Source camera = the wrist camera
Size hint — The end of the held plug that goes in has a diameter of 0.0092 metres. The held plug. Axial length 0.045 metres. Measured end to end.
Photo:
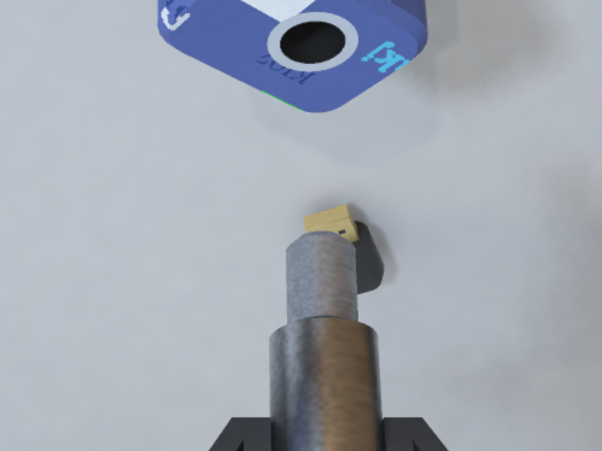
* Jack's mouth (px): (312, 43)
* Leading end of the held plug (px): (319, 242)
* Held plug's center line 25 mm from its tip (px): (325, 421)
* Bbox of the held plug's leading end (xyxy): [295, 230, 343, 254]
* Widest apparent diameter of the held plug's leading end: 48 px
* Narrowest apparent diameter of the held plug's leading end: 23 px
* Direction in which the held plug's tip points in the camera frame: [0.00, -0.94, 0.33]
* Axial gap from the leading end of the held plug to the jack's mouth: 31 mm
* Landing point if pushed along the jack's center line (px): (312, 43)
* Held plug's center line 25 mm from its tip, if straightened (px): (326, 424)
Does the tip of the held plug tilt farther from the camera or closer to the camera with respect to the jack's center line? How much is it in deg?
Farther, 3 degrees
